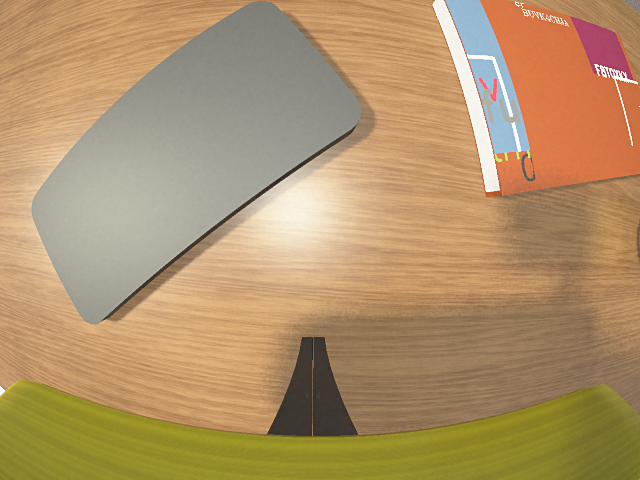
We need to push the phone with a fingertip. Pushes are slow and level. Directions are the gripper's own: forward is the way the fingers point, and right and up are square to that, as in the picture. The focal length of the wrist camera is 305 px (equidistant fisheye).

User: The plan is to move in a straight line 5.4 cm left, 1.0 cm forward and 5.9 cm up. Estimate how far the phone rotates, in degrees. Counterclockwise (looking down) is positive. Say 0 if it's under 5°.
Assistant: 0

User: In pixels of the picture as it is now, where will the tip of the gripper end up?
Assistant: (174, 186)

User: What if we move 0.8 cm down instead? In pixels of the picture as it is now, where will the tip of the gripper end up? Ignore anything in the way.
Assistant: (313, 360)

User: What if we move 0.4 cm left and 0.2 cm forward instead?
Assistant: (303, 340)
